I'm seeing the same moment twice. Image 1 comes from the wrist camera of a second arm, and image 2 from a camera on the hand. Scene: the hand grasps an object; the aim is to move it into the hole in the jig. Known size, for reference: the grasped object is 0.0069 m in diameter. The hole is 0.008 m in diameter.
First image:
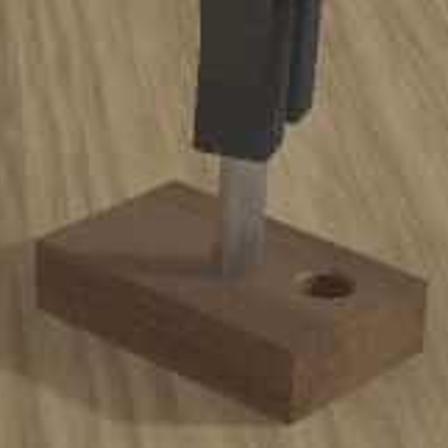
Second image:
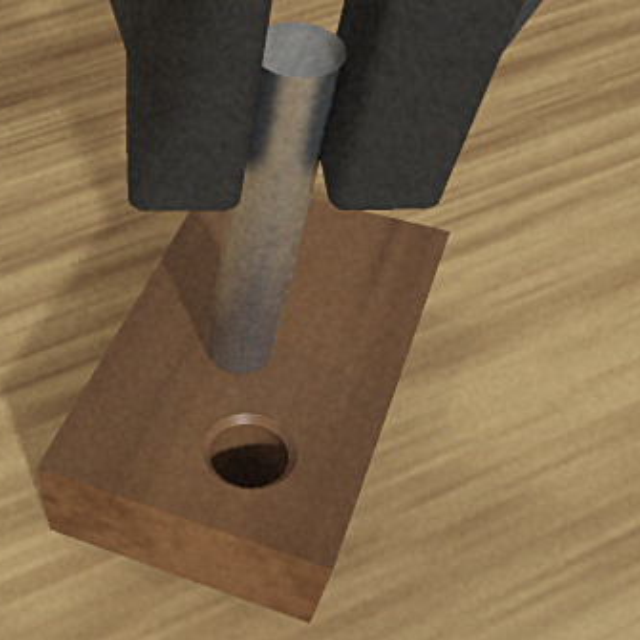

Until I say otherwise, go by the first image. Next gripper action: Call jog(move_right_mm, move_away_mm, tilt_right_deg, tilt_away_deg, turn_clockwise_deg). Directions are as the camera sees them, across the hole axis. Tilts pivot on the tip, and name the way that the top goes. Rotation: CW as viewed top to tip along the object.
jog(12.9, -3.6, -2, -1, 0)
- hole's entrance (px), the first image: (325, 283)
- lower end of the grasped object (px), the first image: (236, 266)
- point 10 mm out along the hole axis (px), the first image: (328, 220)
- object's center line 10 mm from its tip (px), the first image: (241, 203)
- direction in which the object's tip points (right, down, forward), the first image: [-0.10, 0.92, 0.37]
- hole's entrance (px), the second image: (249, 450)
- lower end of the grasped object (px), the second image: (239, 349)
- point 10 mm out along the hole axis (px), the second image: (262, 380)
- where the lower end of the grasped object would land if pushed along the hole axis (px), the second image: (239, 351)
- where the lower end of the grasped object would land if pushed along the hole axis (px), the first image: (235, 268)
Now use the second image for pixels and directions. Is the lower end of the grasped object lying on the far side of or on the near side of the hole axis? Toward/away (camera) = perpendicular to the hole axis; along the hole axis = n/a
far side
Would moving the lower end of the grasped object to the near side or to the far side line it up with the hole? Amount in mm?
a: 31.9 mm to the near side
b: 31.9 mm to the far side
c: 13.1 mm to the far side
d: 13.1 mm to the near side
d
